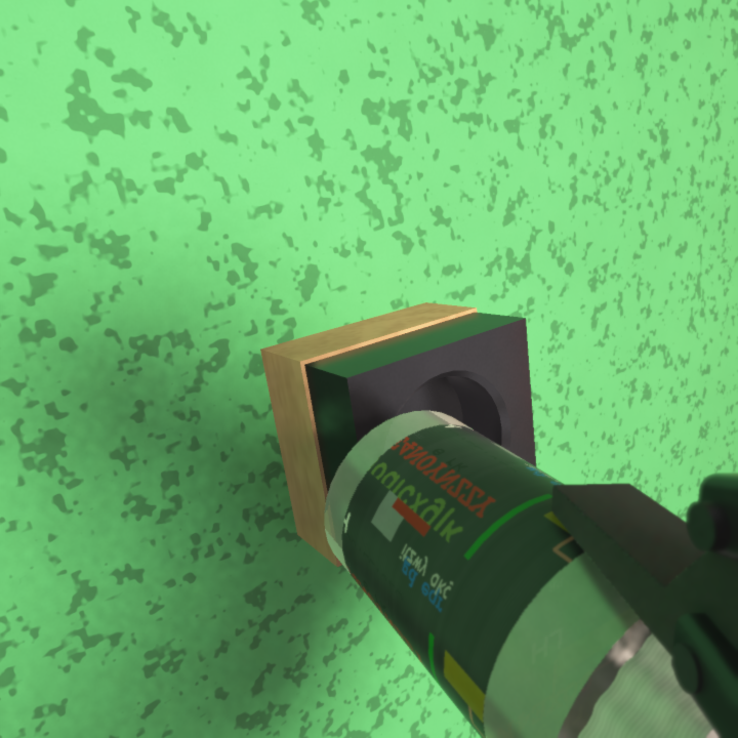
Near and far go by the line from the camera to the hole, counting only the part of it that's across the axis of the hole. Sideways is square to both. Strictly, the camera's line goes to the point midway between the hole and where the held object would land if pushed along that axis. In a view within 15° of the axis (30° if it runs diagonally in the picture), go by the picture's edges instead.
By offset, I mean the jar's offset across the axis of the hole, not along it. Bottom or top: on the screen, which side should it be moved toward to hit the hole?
top
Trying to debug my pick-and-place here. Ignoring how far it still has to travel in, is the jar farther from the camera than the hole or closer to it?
Closer
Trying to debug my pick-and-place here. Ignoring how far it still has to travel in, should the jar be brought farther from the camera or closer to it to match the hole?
Farther
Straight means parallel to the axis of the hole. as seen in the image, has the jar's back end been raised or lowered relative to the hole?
it's been lowered.
